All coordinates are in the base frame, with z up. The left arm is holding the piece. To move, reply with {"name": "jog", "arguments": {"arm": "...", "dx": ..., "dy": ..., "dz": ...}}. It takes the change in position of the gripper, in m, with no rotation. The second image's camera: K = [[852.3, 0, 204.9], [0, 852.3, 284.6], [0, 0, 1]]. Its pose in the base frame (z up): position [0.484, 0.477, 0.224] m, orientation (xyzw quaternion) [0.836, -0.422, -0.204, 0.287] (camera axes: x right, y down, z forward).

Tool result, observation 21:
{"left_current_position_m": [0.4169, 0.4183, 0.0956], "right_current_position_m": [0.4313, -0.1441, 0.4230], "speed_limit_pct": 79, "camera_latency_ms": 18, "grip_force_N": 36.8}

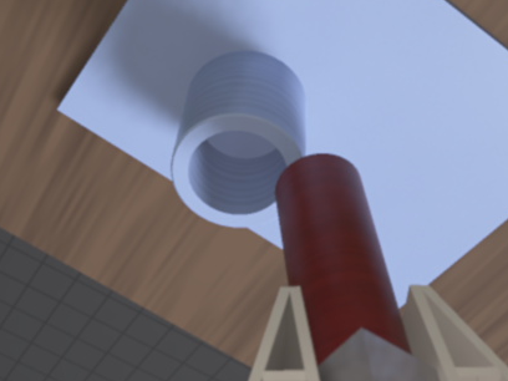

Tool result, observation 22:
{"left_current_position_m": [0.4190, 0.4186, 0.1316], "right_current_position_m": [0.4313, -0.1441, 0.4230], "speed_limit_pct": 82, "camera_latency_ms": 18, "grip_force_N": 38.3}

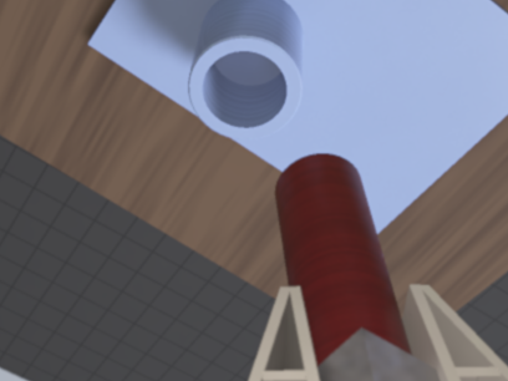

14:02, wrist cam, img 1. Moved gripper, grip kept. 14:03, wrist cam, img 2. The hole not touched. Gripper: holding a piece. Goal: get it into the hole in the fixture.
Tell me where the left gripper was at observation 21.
[0.4169, 0.4183, 0.0956]
